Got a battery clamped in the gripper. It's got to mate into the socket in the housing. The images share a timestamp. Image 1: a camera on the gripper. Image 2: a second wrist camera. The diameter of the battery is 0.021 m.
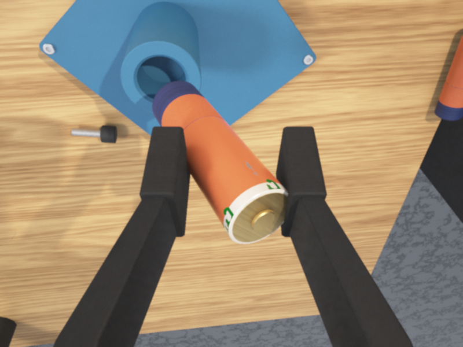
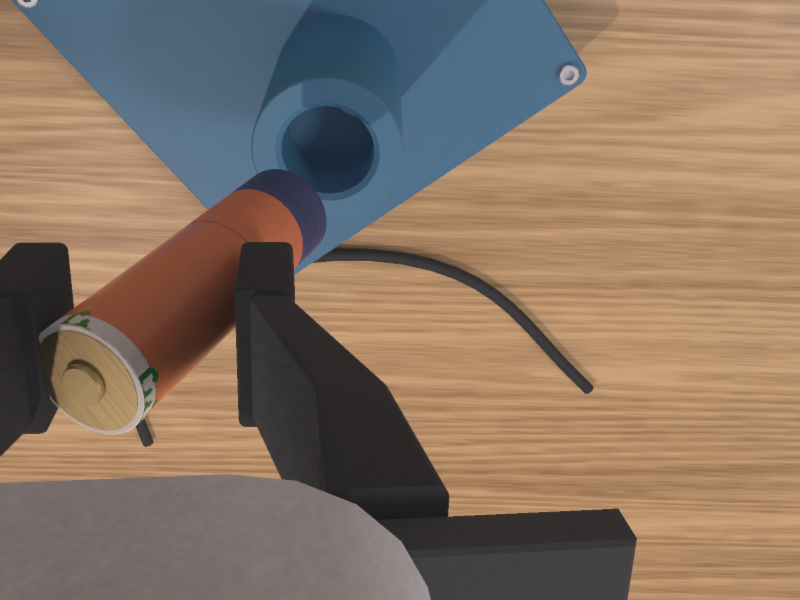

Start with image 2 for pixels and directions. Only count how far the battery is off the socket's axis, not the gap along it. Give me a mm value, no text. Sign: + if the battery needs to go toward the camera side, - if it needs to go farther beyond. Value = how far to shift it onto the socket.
4
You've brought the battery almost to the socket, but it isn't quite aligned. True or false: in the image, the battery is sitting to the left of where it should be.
True
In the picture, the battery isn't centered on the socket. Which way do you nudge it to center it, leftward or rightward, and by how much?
Rightward, 7 mm
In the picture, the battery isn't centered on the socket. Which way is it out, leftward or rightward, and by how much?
Leftward, 7 mm
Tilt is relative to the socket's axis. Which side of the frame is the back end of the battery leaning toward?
Left
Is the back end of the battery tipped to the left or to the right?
left
